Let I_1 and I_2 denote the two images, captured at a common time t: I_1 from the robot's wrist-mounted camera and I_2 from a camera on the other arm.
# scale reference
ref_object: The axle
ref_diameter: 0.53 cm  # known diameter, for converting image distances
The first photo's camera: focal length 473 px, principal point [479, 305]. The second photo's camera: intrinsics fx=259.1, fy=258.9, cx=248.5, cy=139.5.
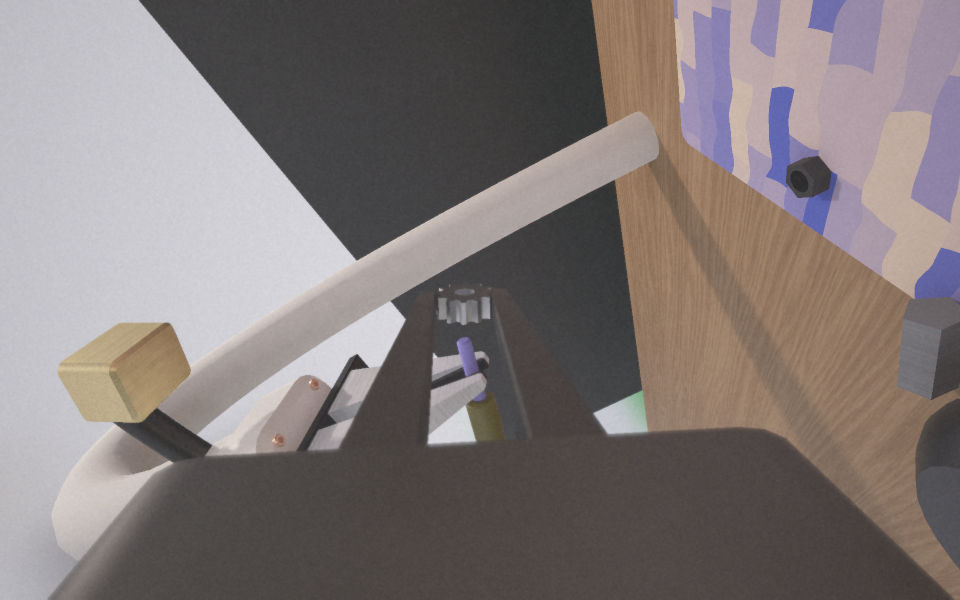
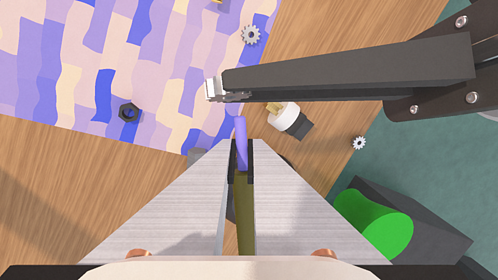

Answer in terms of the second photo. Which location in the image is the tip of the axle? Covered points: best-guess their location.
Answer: [239, 116]
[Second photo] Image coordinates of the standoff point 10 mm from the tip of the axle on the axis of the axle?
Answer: [237, 93]
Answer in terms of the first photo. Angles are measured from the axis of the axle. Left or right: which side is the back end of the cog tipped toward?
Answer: Right
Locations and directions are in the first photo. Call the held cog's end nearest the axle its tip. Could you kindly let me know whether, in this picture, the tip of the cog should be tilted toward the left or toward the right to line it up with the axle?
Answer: The tip should be tilted toward the right.
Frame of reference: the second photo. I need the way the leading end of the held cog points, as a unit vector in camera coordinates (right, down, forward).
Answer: [0.12, 0.99, -0.03]
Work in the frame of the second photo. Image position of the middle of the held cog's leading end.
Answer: [229, 97]
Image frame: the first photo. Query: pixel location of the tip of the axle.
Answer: [463, 339]
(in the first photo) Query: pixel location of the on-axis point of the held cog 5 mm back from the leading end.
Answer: [464, 299]
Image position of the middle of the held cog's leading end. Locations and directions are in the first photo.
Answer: [465, 312]
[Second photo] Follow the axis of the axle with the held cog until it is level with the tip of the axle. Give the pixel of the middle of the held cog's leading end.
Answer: [230, 116]
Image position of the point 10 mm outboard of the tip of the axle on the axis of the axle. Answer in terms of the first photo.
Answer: [456, 315]
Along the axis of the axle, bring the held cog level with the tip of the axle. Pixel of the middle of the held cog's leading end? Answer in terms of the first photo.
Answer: [470, 333]
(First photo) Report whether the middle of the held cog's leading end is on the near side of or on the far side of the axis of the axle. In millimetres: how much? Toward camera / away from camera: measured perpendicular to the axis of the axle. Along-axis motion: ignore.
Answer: 4 mm to the far side
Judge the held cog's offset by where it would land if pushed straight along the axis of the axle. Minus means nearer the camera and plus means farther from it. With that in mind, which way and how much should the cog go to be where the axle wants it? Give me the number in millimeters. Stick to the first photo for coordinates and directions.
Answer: -4 mm
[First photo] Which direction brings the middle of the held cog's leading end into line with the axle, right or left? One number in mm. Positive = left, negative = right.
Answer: +3
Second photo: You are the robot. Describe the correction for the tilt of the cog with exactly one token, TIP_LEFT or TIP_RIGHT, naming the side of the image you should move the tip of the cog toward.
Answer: TIP_LEFT
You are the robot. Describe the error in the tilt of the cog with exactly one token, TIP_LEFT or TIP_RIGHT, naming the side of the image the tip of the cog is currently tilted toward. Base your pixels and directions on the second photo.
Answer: TIP_RIGHT
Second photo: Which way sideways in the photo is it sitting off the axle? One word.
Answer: left
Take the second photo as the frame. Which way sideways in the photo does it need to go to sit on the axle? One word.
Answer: right
